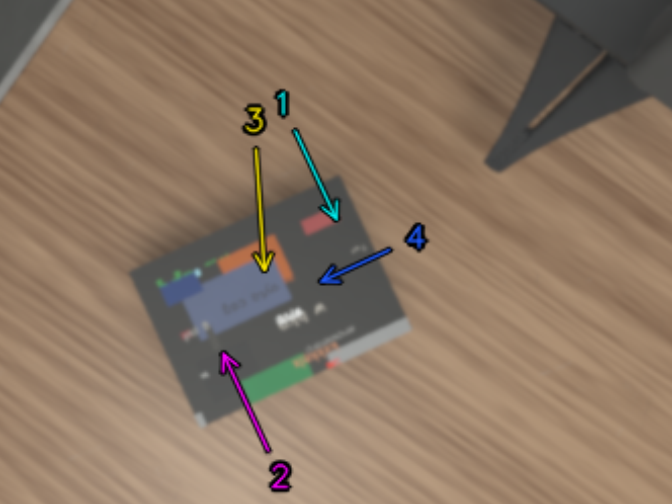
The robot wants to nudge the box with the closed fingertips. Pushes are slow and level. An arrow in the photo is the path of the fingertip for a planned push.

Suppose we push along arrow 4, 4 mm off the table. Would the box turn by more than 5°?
No
